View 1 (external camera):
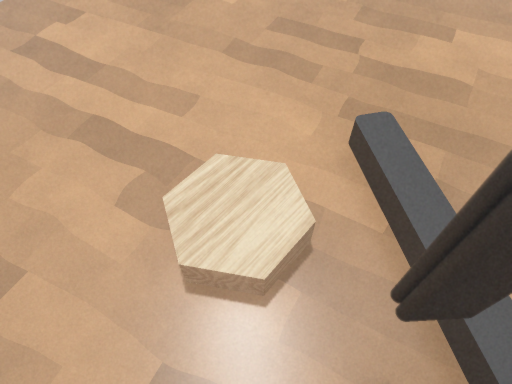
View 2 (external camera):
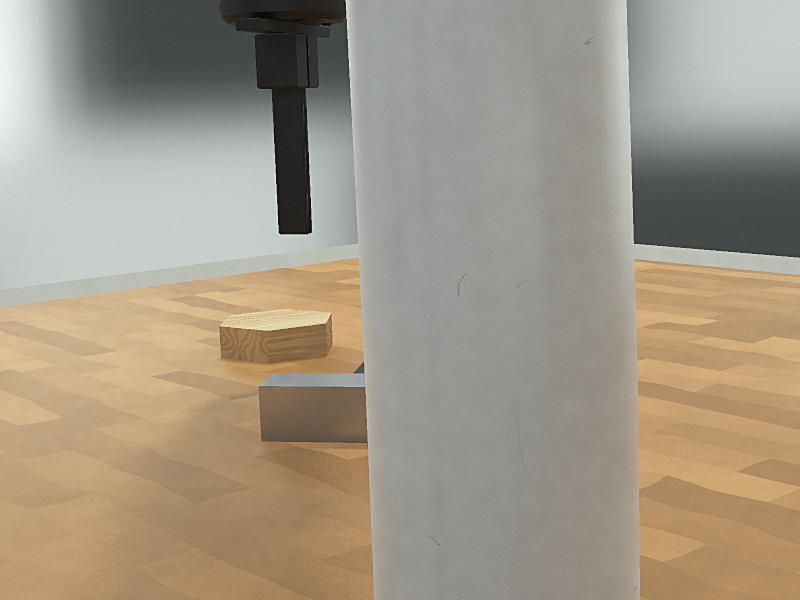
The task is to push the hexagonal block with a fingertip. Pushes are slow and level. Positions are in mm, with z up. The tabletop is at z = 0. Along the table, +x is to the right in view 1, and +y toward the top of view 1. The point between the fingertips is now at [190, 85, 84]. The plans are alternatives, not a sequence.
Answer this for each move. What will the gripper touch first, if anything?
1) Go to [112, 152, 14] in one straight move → The hexagonal block
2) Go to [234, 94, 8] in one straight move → The hammer
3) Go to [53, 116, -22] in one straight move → The table
